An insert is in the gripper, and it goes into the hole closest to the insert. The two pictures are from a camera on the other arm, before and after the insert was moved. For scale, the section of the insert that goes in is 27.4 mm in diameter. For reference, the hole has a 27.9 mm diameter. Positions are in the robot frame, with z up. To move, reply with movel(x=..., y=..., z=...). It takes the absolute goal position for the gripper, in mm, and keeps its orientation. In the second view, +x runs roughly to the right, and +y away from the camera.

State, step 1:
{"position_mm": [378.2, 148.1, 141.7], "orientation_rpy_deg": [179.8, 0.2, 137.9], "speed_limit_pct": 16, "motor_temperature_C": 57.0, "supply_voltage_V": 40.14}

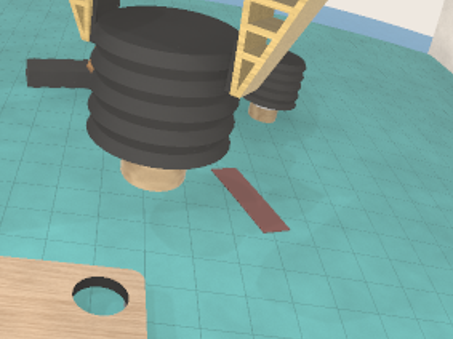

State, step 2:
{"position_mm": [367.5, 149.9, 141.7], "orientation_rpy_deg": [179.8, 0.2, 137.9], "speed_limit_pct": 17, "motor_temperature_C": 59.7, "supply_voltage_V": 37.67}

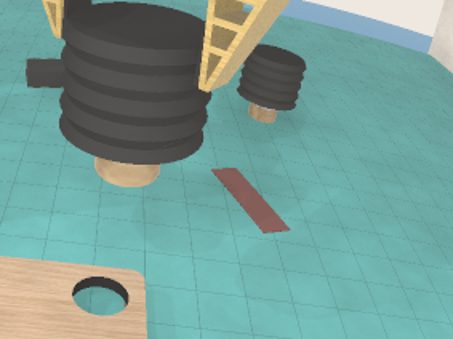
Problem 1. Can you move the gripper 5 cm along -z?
movel(x=367.5, y=149.9, z=91.7)
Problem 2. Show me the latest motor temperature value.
59.7 C
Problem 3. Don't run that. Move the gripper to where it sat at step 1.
movel(x=378.2, y=148.1, z=141.7)
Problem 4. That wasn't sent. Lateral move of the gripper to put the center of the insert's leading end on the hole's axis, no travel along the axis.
movel(x=364.0, y=146.2, z=141.7)
